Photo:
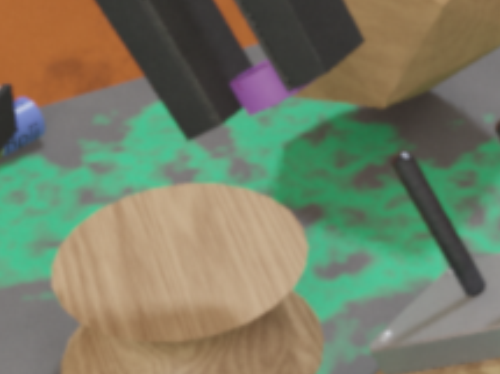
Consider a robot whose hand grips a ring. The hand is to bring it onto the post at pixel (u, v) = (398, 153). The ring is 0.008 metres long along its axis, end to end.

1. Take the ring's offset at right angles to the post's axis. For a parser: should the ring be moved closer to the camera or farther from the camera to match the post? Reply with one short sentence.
It should be moved farther from the camera.
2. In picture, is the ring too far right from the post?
No
